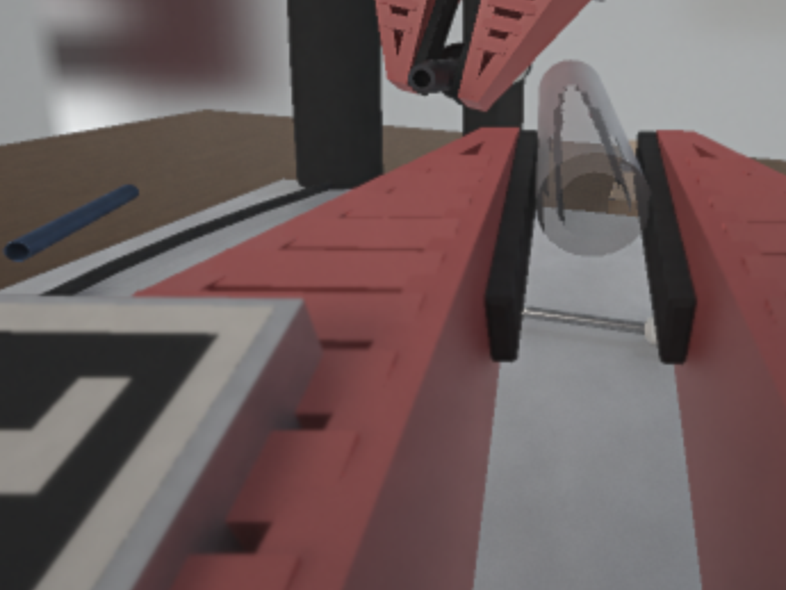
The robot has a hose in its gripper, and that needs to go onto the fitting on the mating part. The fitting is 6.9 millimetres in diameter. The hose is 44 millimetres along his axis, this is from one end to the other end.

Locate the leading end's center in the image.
(570, 91)
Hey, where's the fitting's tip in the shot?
(421, 78)
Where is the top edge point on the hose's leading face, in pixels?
(571, 59)
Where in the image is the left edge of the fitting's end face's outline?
(407, 78)
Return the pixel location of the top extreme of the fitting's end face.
(420, 64)
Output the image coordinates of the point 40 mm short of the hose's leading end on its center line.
(591, 190)
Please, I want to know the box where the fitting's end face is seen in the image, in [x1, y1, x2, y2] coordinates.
[407, 64, 435, 92]
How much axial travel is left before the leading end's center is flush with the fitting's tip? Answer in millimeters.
7 mm
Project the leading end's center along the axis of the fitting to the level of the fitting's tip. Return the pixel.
(573, 88)
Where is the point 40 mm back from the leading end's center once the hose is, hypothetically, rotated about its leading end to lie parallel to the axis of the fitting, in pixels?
(543, 125)
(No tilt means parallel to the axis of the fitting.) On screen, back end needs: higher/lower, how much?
Higher, 10°
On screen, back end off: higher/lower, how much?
Lower, 10°
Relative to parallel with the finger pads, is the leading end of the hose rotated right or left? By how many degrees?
left, 4°
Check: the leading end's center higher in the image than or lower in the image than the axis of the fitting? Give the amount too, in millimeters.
lower, 2 mm
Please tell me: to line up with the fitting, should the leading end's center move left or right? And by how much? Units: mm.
left, 29 mm
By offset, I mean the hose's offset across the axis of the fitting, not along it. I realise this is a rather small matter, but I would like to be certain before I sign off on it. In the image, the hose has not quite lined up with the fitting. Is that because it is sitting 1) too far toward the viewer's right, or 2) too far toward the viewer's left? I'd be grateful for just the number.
1
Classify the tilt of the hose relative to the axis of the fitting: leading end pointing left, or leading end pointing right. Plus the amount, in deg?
left, 7°
